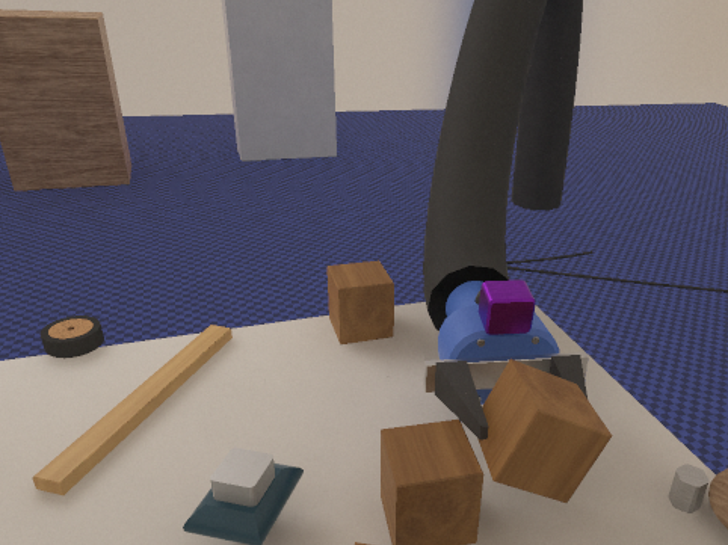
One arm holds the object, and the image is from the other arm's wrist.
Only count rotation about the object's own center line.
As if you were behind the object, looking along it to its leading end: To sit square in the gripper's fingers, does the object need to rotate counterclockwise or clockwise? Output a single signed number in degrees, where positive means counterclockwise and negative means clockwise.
-24.9
